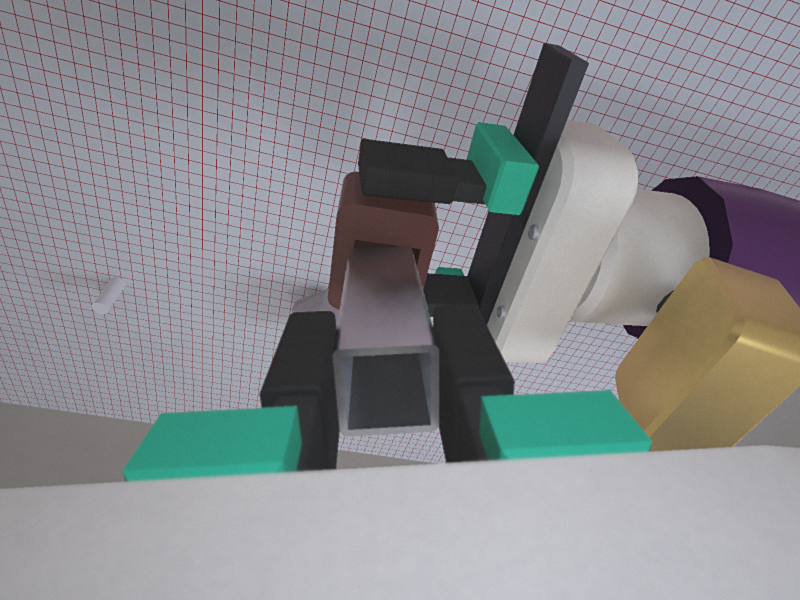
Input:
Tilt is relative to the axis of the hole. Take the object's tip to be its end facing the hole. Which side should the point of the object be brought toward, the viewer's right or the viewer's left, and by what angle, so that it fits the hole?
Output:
The viewer's right, 2°
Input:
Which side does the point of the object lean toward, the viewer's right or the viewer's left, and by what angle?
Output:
The viewer's left, 2°
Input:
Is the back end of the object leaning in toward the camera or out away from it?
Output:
toward
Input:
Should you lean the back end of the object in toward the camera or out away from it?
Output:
away
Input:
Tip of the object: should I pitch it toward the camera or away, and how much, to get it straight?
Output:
Toward, 16°
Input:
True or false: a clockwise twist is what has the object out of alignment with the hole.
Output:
False
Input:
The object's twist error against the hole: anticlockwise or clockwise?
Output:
The twist error is anticlockwise.
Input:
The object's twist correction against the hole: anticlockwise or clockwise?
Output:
The twist correction is clockwise.
